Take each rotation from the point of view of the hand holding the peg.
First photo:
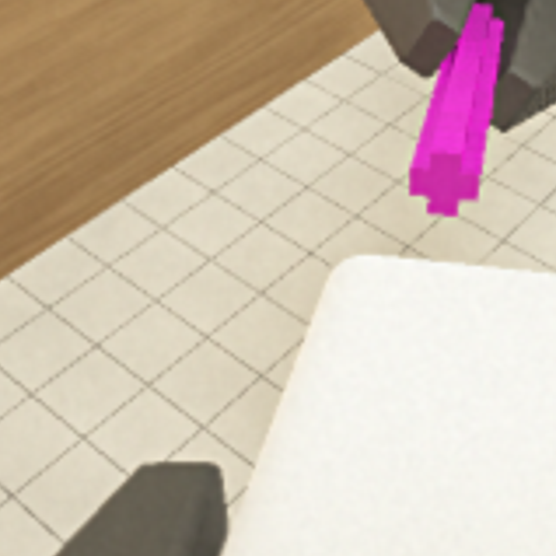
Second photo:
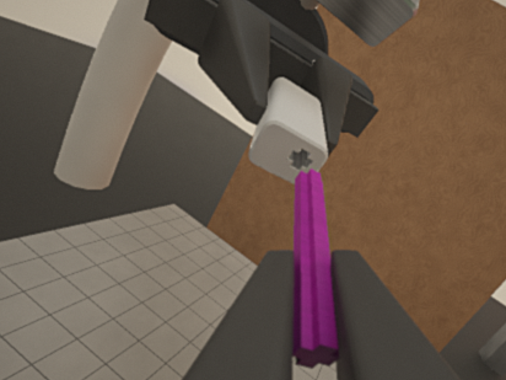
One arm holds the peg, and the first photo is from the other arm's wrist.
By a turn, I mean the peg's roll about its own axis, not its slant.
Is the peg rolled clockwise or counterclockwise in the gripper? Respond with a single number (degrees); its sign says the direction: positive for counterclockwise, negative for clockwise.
-31
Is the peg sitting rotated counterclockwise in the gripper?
no
